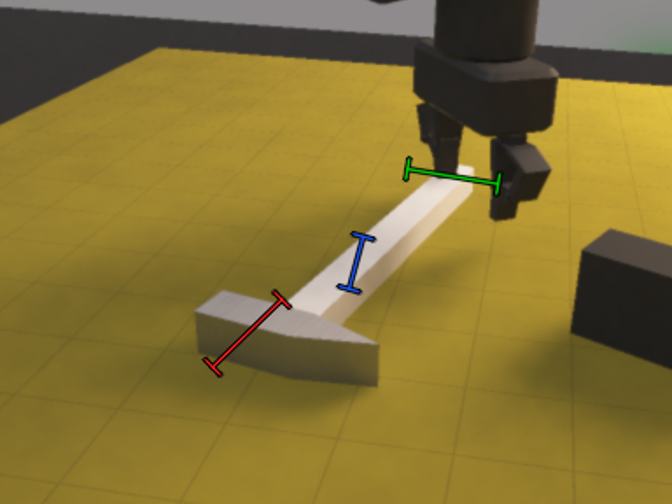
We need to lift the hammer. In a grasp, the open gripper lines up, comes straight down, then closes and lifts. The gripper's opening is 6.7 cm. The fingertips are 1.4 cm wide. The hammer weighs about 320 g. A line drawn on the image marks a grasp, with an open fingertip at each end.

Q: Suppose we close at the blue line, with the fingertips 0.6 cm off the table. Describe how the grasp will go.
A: A finger hits the hammer on the way in.
